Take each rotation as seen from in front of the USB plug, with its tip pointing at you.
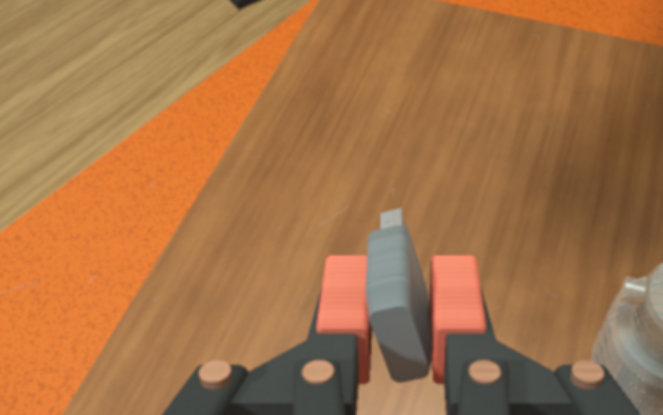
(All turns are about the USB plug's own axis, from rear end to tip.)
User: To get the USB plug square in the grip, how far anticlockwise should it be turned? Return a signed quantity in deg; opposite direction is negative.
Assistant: 15
